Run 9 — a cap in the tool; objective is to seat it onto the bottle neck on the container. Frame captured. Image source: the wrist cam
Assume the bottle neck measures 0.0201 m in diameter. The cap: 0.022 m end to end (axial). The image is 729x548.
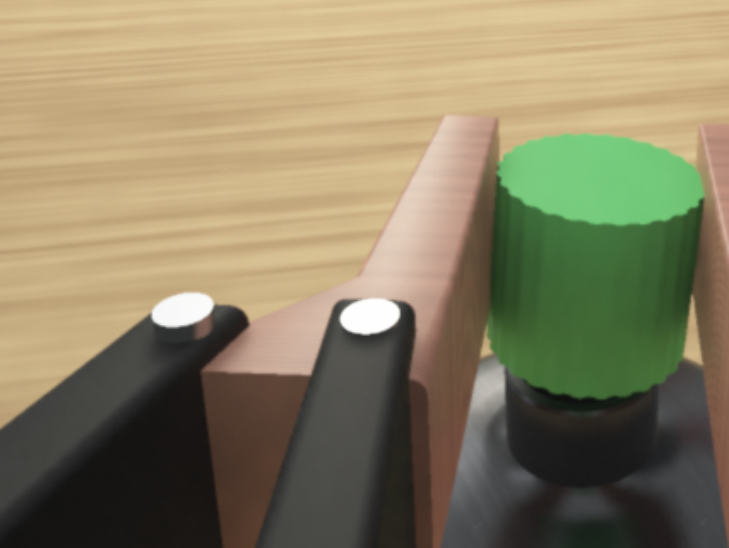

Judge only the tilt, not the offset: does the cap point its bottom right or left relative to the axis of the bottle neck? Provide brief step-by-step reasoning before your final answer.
Bottom at (586, 334)
20 mm back along its center line: (599, 192)
If it were straight, that would be at (586, 194)
The difference has a component of 13.9 px right
At about 8.24 px/mm, that's 13.9 / 8.24 = 1.7 mm
Its top leans asin(1.7 / 20) = 5° that way, so its bottom points left
Answer: Left
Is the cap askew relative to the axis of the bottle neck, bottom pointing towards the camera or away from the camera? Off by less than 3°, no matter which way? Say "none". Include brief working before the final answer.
If it were straight, the cap would be seen about 54° from end-on
It's seen about 56° from end-on
Its top leans 56 - 54 = 2° away from the camera, so its bottom points towards the camera
Answer: none
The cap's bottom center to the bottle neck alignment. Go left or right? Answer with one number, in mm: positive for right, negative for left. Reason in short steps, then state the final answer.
Bottom at (586, 334), bottle neck at (582, 360)
Gap along the axis ≈ 4.0 mm
Pushed straight on, it lands at (586, 360)
Its miss has a component of 4.0 px right
Scale that way ≈ 7.75 px/mm
Offset = 4.0 / 7.75 = 0.5 mm
Answer: -0.5
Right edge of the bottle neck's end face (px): (656, 360)
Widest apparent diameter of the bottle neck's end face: 149 px
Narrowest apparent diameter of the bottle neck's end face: 94 px
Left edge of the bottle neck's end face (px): (507, 361)
